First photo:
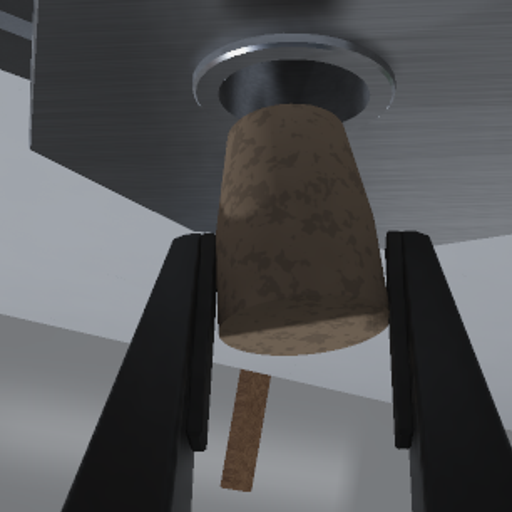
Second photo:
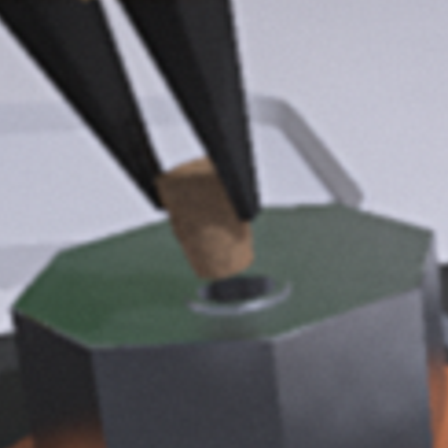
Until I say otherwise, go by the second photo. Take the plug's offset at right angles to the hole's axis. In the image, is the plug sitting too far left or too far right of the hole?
Left
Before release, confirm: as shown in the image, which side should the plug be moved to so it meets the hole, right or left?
Right
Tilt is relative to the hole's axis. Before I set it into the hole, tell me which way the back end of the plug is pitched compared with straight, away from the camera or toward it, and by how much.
Toward the camera by 2.4°
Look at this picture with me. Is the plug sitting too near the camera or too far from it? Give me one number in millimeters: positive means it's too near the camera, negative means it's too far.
+4 mm
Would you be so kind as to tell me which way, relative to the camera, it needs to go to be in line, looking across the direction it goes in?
Away from the camera
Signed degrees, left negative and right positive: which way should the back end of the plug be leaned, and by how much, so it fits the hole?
+8.8°
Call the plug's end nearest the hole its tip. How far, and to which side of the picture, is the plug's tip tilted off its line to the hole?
8.8° to the right
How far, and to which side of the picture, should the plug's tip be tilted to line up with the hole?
8.8° to the left
